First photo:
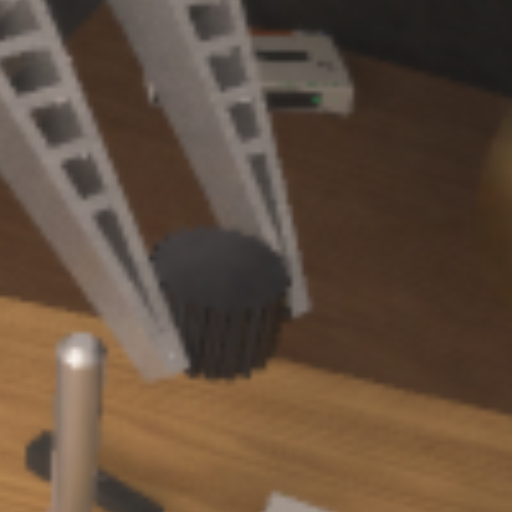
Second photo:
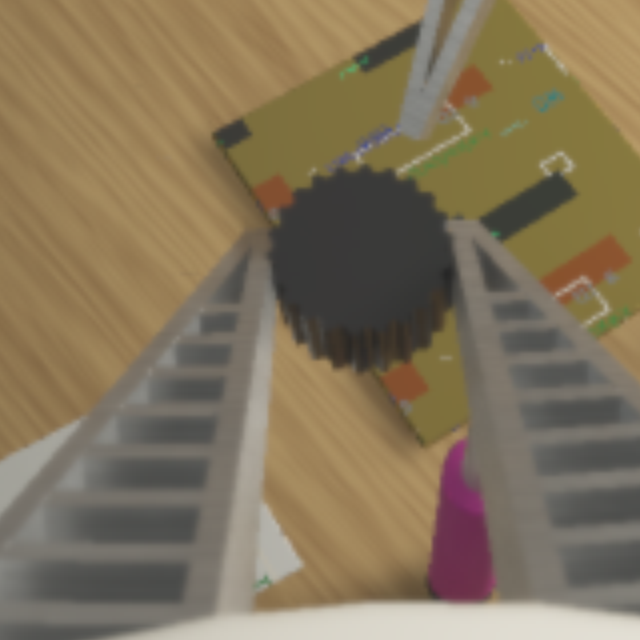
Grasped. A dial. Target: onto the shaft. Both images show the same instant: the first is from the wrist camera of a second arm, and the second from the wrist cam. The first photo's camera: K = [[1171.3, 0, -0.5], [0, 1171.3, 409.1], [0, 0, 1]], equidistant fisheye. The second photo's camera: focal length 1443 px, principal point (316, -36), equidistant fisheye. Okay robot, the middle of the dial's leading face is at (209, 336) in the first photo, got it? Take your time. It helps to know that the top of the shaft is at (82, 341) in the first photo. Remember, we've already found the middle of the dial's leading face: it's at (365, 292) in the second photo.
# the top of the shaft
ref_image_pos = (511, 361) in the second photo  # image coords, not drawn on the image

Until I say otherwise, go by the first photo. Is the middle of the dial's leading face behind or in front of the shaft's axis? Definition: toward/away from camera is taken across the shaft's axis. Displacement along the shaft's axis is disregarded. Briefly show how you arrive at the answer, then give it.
The first photo: leading end at (209, 336), shaft at (82, 341)
The second photo: leading end at (365, 292), shaft at (511, 361)
Let g be the gap along the axis, d the offset away from the first photo's camera, and s the offset to the right in the first photo
s ≈ 21.3 mm
In the first photo it looks 2.4 mm out along the axis: 0.75 g + 0.66 d - 0.05 s = 2.4
In the second photo it looks 5.0 mm out along the axis: 0.36 g - 0.84 d + 0.41 s = 5.0
Solving: g = 0.5 mm, d = 4.7 mm
Answer: Behind

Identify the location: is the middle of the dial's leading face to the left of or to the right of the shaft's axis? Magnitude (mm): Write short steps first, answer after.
Leading end at (209, 336), shaft at (82, 341)
Gap along the axis ≈ 0.5 mm
Pushed straight on, it lands at (208, 338)
Its miss has a component of 125.4 px to the right
Scale that way ≈ 5.9 px/mm
Offset = 125.4 / 5.9 = 21.3 mm
Answer: 21.3 mm right
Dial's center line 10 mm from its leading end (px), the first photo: (217, 289)
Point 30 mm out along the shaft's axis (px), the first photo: (91, 194)
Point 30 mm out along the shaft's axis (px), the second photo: (531, 269)
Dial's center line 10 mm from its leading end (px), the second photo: (361, 262)
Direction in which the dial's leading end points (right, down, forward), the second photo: [0.08, 0.58, 0.81]
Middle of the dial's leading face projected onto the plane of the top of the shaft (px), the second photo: (365, 293)

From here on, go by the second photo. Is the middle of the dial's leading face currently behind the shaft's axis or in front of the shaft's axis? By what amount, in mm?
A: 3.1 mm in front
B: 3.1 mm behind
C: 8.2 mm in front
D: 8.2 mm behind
D
